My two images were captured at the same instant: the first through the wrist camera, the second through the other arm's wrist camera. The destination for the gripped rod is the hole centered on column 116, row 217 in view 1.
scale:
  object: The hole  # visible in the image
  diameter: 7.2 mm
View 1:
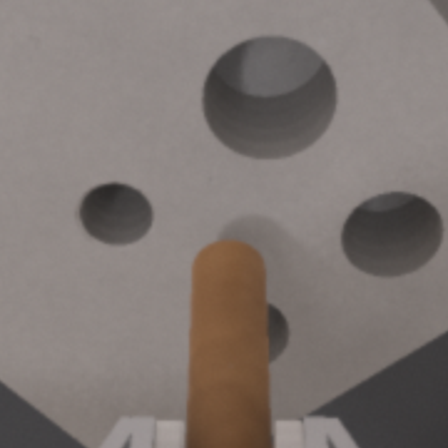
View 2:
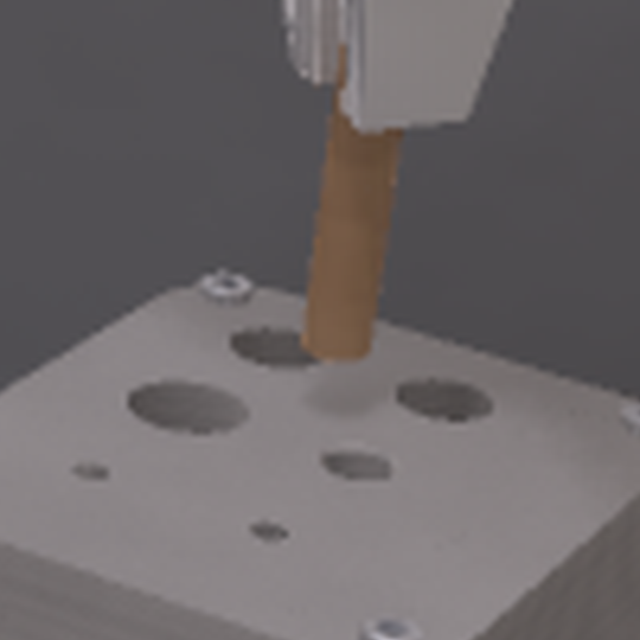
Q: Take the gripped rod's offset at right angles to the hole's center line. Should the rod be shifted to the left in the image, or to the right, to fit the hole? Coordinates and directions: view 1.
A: It should be shifted to the left.
